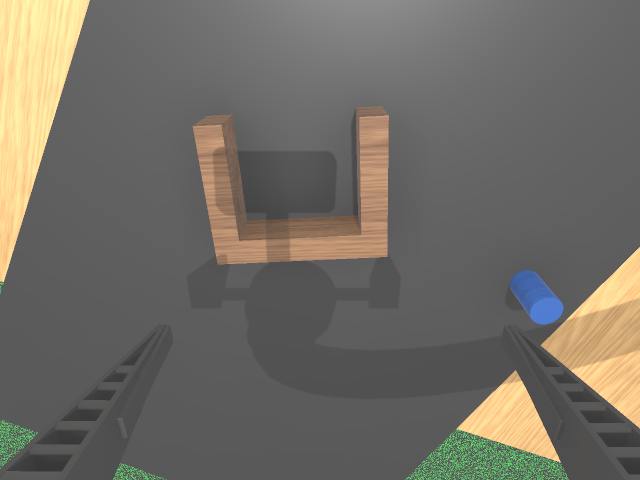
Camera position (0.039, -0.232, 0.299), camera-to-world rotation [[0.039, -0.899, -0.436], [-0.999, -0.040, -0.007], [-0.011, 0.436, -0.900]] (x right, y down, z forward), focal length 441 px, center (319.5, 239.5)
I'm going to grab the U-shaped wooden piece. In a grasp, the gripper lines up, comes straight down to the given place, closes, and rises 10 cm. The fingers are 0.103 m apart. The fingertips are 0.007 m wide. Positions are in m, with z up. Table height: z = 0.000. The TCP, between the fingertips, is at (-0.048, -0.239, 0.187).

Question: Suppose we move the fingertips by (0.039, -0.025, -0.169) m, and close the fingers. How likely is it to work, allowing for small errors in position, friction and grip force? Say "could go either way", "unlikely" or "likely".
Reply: likely

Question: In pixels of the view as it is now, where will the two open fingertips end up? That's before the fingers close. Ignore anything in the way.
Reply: (290, 113) and (457, 112)

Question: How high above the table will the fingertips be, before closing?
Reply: 0.018 m

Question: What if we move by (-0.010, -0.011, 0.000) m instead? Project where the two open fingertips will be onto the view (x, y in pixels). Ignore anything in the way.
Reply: (210, 359) and (530, 360)

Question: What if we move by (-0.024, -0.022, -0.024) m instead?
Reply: (255, 345) and (522, 346)
